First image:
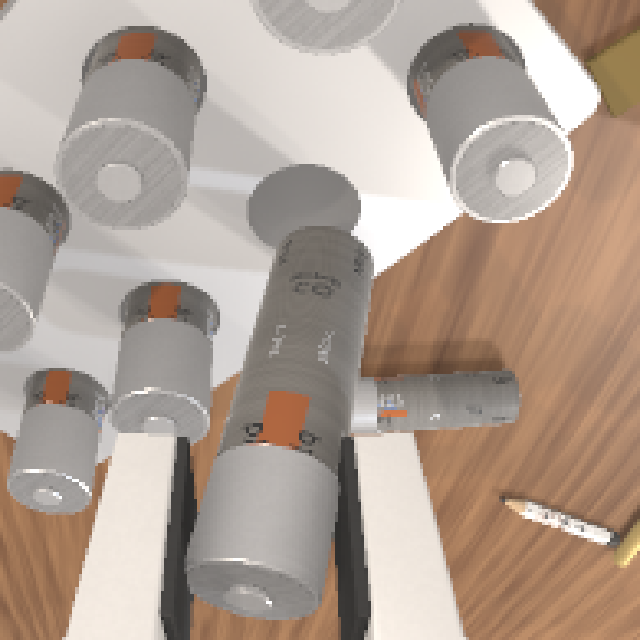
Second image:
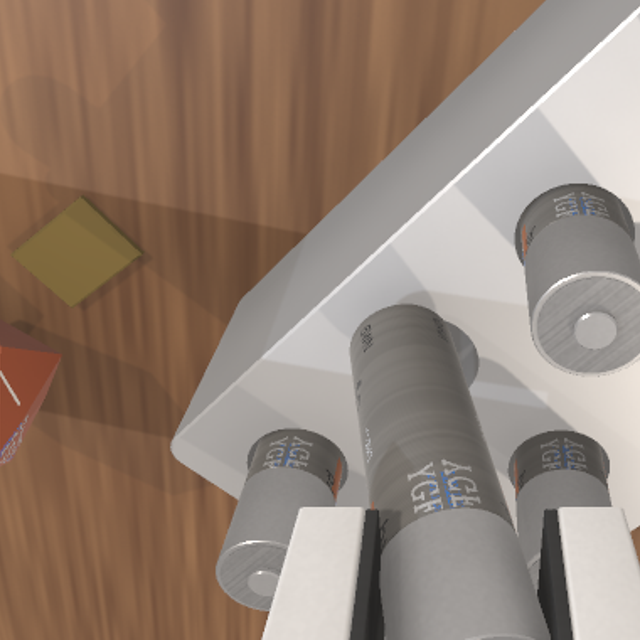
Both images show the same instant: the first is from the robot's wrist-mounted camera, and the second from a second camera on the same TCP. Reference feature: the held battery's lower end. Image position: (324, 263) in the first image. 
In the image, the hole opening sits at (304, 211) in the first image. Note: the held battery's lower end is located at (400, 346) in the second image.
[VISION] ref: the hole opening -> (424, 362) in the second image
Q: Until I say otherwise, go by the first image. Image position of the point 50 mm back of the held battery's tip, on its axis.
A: (272, 498)
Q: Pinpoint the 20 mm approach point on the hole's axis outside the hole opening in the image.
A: (311, 286)
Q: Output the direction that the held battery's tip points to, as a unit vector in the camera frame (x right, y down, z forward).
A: [0.20, -0.57, 0.80]
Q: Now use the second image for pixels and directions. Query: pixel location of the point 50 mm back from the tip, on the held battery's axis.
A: (453, 578)
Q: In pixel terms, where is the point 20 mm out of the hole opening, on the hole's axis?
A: (417, 435)
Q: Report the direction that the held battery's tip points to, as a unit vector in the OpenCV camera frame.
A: [-0.20, -0.46, 0.87]
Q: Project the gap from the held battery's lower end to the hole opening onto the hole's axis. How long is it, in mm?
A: 5.6 mm
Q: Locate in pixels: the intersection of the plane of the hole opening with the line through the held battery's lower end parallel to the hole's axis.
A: (403, 328)
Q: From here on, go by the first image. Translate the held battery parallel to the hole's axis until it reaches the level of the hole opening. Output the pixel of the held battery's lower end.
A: (322, 243)
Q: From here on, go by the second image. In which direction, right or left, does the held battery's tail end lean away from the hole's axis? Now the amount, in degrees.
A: right, 12 deg
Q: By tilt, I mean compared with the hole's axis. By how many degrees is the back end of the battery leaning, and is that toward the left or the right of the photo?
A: 12°, toward the right.
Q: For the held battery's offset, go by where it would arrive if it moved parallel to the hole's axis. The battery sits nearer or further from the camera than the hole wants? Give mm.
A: Nearer, 7.2 mm.
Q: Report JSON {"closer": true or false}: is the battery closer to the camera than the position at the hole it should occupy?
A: {"closer": true}
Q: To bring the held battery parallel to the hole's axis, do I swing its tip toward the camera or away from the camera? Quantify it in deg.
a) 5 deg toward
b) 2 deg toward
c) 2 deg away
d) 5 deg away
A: b
